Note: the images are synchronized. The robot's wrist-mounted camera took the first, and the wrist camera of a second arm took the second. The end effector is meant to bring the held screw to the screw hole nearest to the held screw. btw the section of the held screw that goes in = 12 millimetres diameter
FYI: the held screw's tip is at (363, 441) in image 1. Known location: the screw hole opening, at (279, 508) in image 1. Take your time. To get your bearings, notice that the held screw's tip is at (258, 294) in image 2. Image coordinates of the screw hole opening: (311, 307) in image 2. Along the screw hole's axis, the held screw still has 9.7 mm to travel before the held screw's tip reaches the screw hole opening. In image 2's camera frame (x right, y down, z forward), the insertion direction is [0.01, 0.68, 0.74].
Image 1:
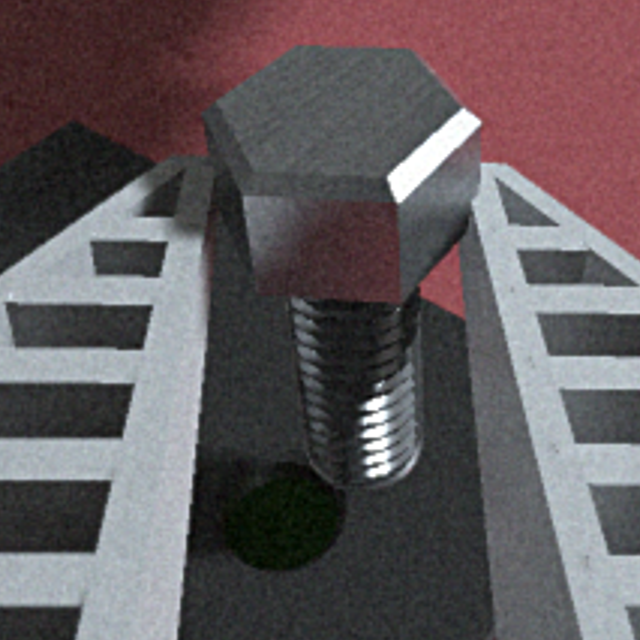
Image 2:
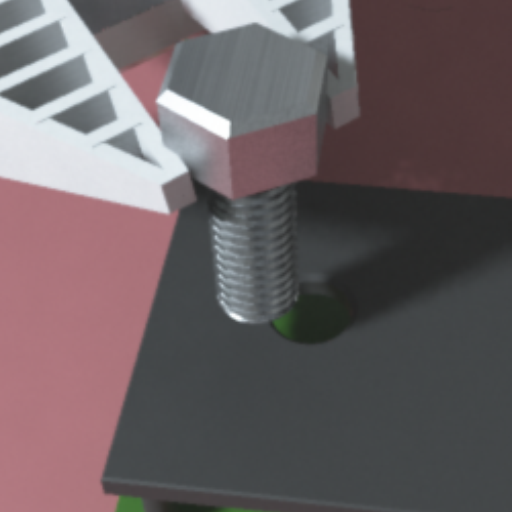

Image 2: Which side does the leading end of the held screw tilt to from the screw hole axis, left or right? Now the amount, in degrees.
0 deg

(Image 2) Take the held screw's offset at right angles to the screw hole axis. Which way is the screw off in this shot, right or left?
It's off to the left.

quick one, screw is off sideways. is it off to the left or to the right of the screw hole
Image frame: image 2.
to the left

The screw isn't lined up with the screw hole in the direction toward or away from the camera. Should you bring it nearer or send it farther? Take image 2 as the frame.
Farther
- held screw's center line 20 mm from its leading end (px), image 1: (352, 300)
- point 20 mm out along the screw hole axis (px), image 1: (258, 383)
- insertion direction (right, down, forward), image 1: [0.05, 0.82, 0.57]
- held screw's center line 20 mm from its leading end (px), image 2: (251, 196)
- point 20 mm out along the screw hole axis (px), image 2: (310, 217)
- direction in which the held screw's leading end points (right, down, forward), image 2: [0.01, 0.68, 0.74]
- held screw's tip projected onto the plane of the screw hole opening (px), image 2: (260, 335)
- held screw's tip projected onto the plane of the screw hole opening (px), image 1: (367, 498)
